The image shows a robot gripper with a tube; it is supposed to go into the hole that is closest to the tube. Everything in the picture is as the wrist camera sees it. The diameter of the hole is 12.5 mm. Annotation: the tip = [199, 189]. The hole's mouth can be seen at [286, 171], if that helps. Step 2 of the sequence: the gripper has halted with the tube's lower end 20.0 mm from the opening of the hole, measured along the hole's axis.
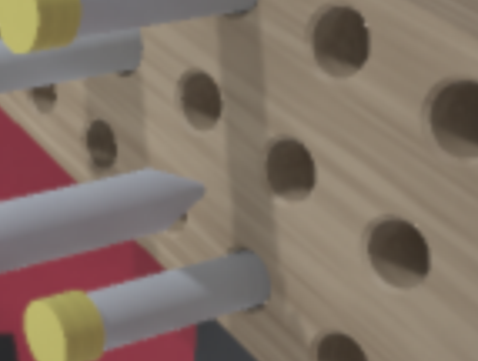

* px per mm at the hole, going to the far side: 3.9
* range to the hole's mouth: 21.0 cm
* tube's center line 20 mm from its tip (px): [110, 211]
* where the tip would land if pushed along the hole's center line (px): [283, 169]
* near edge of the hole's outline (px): [310, 166]
